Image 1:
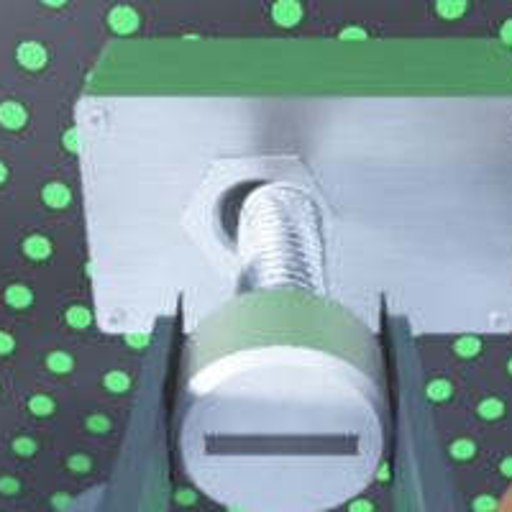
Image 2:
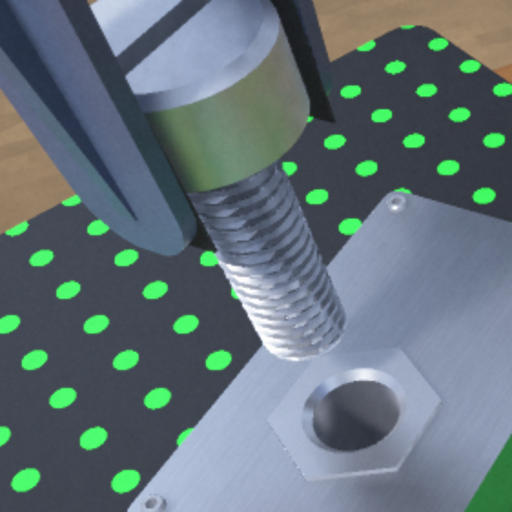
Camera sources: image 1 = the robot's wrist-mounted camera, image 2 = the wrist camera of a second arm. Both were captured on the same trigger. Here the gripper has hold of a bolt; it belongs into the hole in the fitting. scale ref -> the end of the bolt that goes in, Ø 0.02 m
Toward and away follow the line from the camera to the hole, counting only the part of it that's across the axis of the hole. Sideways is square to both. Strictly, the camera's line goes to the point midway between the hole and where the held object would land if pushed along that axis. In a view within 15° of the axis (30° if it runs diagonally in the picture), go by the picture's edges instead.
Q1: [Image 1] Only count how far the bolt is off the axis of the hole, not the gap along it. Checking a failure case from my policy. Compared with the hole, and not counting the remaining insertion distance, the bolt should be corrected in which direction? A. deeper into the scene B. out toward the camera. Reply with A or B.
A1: A

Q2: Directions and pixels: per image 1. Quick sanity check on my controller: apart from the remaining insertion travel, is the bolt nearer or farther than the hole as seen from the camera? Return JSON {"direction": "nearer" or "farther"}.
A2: {"direction": "nearer"}

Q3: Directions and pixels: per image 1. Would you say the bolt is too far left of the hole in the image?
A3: No
